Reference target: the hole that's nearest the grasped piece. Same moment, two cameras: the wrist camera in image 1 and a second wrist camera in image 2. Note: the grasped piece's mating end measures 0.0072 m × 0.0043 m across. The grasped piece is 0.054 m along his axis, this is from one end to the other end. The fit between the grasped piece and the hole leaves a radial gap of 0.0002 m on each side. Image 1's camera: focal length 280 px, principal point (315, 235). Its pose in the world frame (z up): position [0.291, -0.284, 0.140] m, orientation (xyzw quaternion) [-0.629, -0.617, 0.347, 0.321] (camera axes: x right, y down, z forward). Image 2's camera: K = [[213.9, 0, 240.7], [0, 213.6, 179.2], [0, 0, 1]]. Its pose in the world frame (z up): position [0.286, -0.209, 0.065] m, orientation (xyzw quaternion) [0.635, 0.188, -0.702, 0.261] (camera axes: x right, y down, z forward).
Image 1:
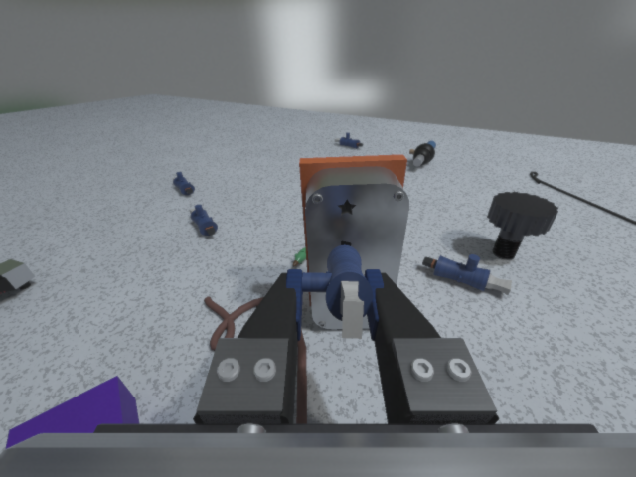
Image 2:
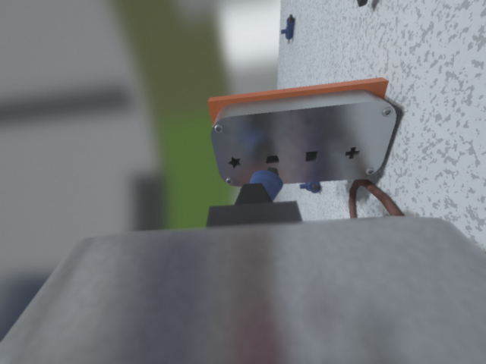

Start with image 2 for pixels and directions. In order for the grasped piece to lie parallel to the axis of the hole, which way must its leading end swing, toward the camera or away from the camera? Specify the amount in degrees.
away, 1.0°
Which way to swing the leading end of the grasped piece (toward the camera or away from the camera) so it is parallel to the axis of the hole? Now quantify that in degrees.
away, 1.0°
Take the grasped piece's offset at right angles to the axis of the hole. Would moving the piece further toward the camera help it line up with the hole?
Yes
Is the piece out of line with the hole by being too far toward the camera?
No
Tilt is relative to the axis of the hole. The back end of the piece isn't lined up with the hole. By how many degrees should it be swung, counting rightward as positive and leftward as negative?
+21.2°
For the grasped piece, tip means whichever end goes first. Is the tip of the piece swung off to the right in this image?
Yes.
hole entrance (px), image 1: (345, 247)
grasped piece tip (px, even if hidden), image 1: (343, 257)
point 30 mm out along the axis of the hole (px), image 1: (352, 294)
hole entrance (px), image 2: (272, 159)
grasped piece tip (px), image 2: (272, 170)
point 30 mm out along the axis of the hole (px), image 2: (276, 195)
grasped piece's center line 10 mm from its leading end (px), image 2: (266, 182)
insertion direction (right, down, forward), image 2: [0.06, -0.61, 0.79]
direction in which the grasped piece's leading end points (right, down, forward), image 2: [0.40, -0.62, 0.68]
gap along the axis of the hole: 7.8 mm
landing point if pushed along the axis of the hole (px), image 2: (272, 162)
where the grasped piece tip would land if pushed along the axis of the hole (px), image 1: (341, 247)
